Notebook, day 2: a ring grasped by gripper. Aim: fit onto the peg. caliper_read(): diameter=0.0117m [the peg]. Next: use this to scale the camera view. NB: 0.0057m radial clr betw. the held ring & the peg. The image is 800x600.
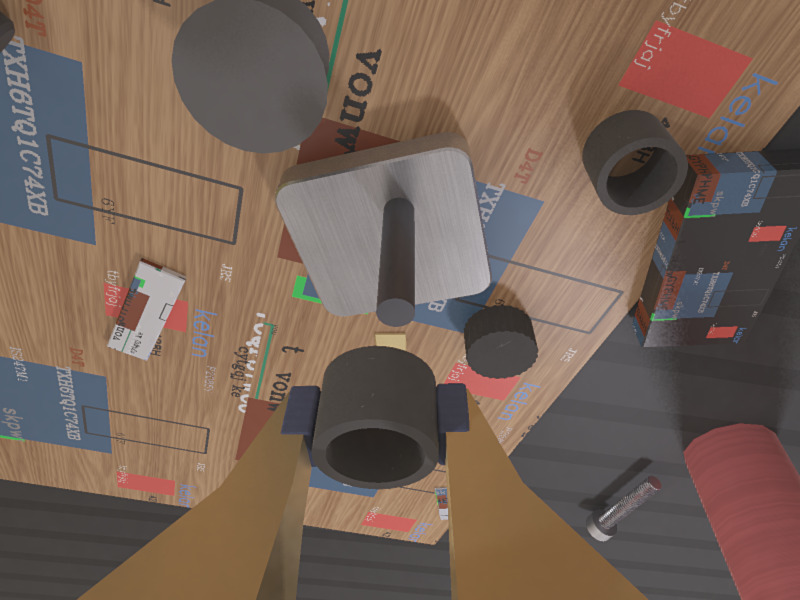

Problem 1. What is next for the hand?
It's lined up and straight, so slide it straight on.
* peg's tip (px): (395,313)
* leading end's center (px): (379,383)
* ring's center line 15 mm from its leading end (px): (376,431)
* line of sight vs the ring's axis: 50.9 degrees
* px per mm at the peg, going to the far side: 2.4
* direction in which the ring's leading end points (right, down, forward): [0.01, -0.67, 0.74]

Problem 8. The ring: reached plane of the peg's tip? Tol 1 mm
no
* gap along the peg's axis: 27 mm
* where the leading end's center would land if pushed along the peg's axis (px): (383,312)
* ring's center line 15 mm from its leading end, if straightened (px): (376,432)
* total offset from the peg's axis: 4 mm
